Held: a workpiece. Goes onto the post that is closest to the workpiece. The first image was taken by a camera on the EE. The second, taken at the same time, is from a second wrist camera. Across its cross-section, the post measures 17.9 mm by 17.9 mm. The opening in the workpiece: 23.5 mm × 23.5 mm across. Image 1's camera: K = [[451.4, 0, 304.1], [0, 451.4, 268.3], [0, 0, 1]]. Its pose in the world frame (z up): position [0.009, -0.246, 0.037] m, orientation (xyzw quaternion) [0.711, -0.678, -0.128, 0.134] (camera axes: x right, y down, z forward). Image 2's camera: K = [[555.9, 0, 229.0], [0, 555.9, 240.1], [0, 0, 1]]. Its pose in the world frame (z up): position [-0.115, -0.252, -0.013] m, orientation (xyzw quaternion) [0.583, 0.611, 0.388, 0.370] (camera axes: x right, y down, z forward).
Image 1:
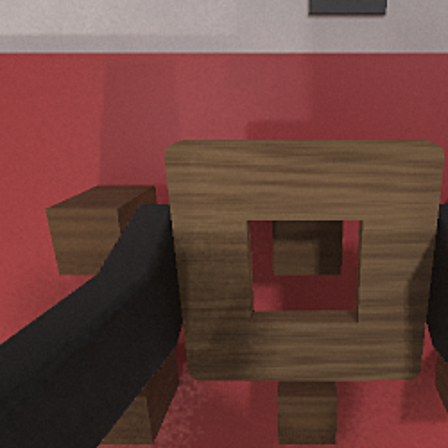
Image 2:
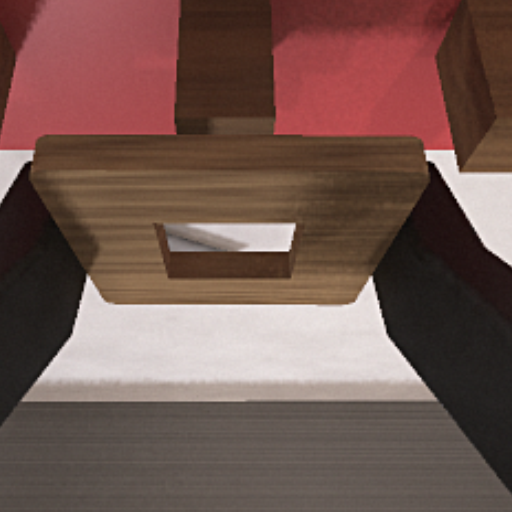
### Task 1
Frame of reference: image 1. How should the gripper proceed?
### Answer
It's lined up and straight, so push it straight on.
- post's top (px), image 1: (307, 243)
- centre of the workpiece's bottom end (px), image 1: (304, 263)
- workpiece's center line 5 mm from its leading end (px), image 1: (304, 272)
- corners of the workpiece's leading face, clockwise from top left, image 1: (171, 139), (437, 139), (413, 365), (195, 366)
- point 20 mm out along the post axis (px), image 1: (308, 272)
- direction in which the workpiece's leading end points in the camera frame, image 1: [0.00, -0.37, 0.93]
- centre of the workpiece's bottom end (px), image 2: (229, 224)
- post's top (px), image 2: (225, 147)
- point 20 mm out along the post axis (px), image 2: (224, 243)
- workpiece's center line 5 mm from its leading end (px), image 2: (229, 249)
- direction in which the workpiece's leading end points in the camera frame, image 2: [0.00, -0.90, 0.43]
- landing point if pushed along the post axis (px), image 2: (229, 148)
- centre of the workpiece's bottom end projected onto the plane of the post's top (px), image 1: (304, 241)
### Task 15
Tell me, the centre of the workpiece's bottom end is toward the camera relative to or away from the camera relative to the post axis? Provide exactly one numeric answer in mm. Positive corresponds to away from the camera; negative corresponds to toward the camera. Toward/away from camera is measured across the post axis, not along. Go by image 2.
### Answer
0
